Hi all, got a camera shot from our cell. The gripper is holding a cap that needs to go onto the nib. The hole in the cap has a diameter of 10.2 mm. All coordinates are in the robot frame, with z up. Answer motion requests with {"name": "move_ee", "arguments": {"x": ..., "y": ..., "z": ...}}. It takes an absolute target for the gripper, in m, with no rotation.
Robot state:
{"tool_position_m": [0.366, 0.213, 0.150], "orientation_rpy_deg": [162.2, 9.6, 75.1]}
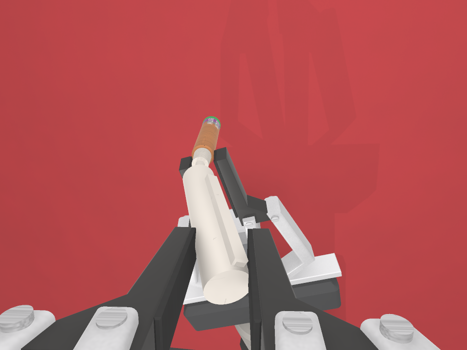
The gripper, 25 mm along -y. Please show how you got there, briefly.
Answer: Now at [0.366, 0.213, 0.150]
Move by [0.000, -0.025, 0.000]
x: 0.366 + 0.000 = 0.366
y: 0.213 - 0.025 = 0.188
z: 0.150 + 0.000 = 0.150
So: {"name": "move_ee", "arguments": {"x": 0.366, "y": 0.188, "z": 0.150}}
